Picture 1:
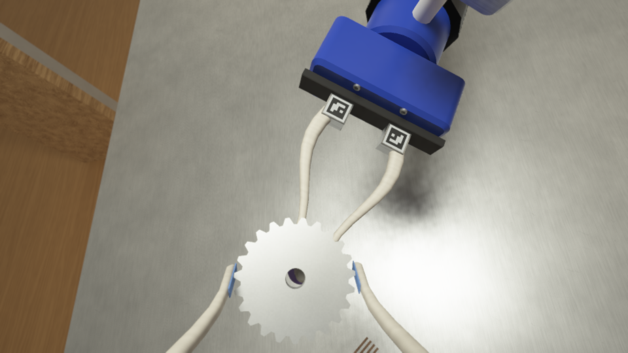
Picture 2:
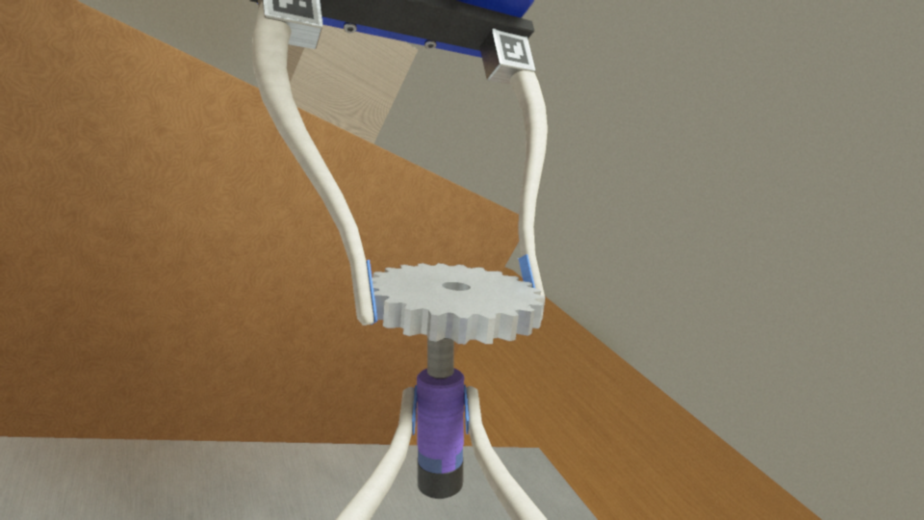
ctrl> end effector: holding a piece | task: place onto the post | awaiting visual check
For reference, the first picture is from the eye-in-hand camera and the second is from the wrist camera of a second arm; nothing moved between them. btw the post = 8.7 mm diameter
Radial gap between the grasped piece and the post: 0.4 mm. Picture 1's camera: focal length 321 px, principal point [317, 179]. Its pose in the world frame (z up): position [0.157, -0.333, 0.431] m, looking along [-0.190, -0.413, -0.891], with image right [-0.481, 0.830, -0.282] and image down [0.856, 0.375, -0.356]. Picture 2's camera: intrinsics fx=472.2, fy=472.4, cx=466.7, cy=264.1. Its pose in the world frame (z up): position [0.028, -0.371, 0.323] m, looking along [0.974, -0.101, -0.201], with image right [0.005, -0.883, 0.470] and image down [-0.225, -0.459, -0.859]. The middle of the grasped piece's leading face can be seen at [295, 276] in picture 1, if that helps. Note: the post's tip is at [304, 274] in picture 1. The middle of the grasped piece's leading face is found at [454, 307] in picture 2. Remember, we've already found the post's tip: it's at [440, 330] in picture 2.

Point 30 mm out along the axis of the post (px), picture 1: [310, 285]
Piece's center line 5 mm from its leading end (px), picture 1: [295, 277]
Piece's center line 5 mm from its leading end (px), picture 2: [455, 293]
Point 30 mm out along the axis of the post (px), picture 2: [440, 237]
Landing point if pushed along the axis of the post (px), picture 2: [453, 327]
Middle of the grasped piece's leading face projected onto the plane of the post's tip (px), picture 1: [294, 274]
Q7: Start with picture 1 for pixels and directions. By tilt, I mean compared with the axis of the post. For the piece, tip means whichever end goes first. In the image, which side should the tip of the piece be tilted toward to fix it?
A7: Left
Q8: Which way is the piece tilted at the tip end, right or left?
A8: Right
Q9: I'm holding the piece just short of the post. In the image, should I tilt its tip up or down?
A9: Up
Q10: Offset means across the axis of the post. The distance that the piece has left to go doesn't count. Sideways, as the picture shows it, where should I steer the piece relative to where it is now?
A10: Further right
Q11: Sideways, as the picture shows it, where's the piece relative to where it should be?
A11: Too far left
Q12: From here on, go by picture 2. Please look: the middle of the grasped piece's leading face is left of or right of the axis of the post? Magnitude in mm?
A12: Right, 4.3 mm
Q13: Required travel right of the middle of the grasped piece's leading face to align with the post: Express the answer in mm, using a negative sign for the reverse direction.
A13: -4.3
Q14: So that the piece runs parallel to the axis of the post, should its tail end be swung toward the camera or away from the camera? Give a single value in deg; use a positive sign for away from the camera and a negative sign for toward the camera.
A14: 1.2
